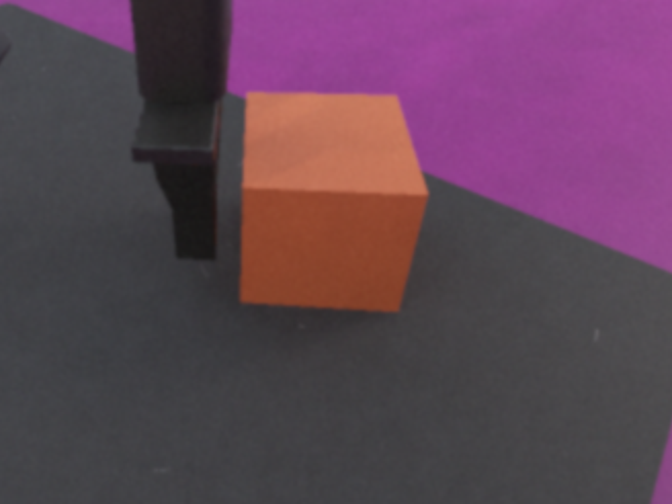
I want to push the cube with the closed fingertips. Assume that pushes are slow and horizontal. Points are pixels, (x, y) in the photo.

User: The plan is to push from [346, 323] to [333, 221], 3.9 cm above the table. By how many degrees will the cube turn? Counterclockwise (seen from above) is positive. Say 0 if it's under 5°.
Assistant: 0
